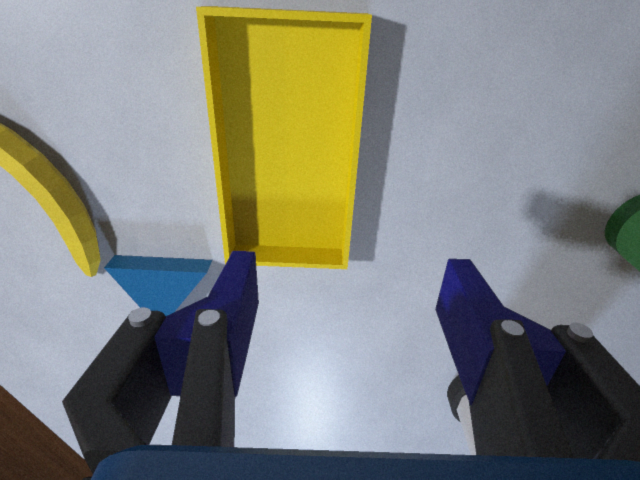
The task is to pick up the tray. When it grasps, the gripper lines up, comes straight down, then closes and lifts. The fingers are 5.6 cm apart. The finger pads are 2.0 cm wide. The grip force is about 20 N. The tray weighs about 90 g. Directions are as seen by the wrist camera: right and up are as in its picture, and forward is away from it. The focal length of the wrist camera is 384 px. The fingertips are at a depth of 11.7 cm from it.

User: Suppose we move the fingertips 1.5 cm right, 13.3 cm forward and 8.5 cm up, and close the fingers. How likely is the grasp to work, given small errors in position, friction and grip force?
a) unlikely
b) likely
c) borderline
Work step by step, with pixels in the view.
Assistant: Open fingertips: (313, 127) and (399, 130)
Their height above the table: 2.2 cm
Way in: clear.
The fingers overlap it by 0.5 cm from their tips.
Width at the pads: 0.3 cm
Once gripped, the pads press on it head-on.
Weight: about 90 g
Center of mass: (287, 152), 5.1 cm horizontally from the middle of where it's gripped
The pads can hold that.
Answer: b

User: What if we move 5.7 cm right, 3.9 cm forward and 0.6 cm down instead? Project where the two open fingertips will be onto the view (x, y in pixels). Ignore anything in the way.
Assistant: (414, 282) and (551, 287)

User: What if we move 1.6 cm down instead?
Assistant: (257, 330) and (441, 336)

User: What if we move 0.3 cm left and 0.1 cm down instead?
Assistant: (246, 281) and (429, 287)

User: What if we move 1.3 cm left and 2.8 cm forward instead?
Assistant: (234, 271) and (382, 276)

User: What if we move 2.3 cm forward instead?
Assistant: (268, 272) and (421, 277)

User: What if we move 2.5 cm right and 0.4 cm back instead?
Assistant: (341, 280) and (531, 287)

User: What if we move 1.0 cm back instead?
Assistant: (250, 282) and (451, 289)
